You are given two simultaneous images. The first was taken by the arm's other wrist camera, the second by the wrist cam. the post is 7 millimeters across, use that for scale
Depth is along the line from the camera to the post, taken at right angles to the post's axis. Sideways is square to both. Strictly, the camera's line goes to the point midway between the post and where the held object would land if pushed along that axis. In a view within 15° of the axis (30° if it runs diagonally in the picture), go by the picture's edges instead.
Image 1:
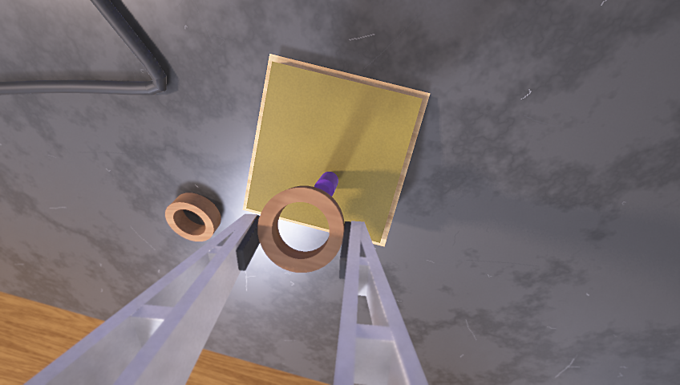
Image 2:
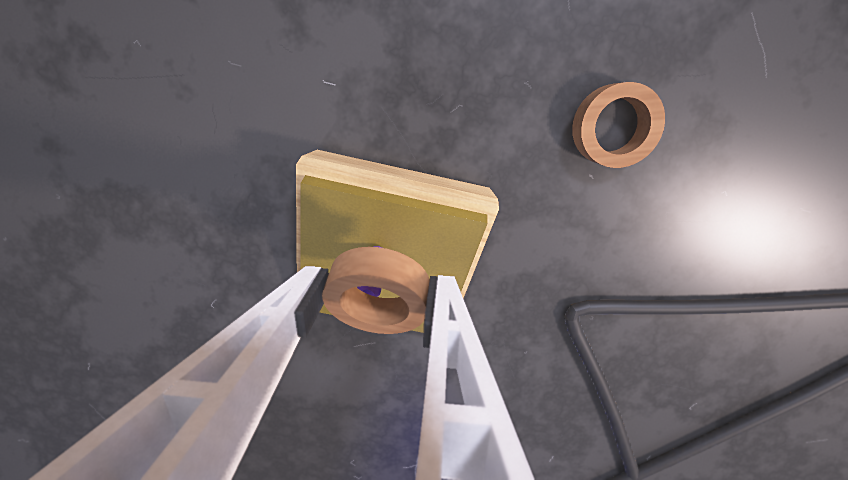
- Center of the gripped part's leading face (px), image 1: (304, 225)
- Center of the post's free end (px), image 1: (323, 190)
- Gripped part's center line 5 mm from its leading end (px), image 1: (302, 228)
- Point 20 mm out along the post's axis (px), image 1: (313, 207)
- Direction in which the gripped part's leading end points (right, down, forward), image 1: [0.04, -0.10, 0.99]
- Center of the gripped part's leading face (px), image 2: (380, 279)
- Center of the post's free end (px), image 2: (367, 294)
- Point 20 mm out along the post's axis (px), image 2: (352, 353)
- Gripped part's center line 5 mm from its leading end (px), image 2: (377, 294)
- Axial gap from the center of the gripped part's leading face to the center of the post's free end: 4.3 mm
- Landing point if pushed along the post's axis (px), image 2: (383, 267)
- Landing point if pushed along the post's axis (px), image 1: (307, 221)
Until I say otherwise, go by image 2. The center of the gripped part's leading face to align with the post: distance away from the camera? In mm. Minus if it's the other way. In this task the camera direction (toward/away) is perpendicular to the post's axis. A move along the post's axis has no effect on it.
11.9
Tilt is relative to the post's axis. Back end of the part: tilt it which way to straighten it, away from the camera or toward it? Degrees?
Toward the camera, 8°
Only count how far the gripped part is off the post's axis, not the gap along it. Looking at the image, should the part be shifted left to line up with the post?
Yes
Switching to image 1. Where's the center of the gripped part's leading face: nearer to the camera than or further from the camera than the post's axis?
Further
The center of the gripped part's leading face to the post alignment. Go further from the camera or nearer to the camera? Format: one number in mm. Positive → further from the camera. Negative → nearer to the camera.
-12.2
